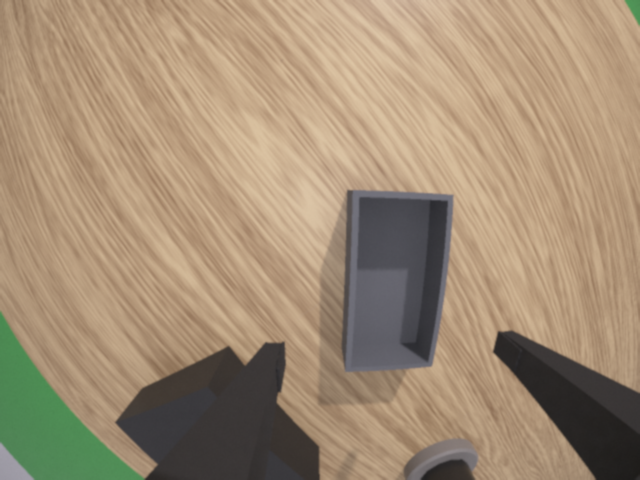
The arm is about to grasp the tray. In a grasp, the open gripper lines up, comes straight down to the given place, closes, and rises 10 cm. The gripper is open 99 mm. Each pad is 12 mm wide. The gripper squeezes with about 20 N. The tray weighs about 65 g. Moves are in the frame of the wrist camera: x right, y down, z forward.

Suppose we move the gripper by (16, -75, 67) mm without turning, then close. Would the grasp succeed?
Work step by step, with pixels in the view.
Open fingertips: (322, 197) and (465, 202)
Their height above the table: 25 mm
Way in: clear.
The fingers overlap it by 11 mm from their tips.
Width at the pads: 65 mm
Once gripped, the pads press on it head-on.
Weight: about 65 g
Center of mass: (391, 279), 60 mm horizontally from the middle of where it's gripped
The pads can hold that.
Answer: Yes

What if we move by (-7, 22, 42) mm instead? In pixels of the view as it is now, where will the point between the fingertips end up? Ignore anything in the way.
(367, 360)

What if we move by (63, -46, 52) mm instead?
(473, 244)

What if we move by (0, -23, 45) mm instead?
(381, 285)

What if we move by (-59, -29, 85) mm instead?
(284, 268)
